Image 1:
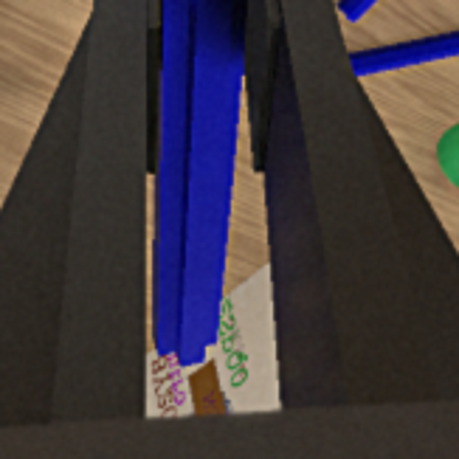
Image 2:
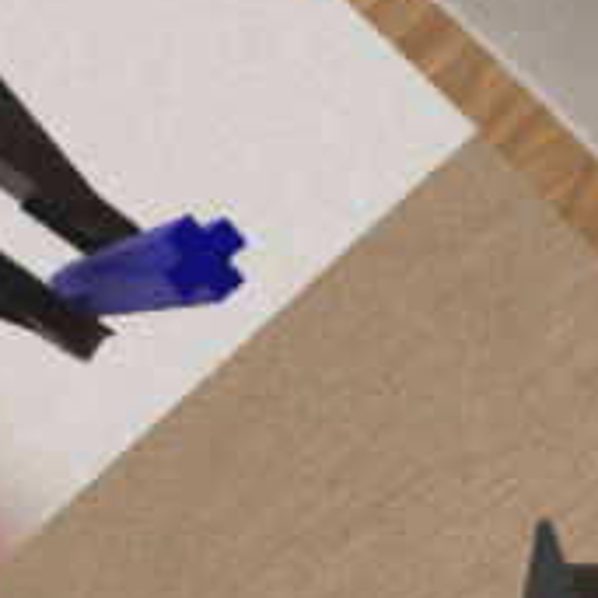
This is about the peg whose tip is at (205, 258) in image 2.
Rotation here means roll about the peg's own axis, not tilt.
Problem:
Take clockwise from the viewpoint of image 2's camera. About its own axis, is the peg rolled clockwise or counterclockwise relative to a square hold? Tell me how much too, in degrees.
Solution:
clockwise, 13 degrees
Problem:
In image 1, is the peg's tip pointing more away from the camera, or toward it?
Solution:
away
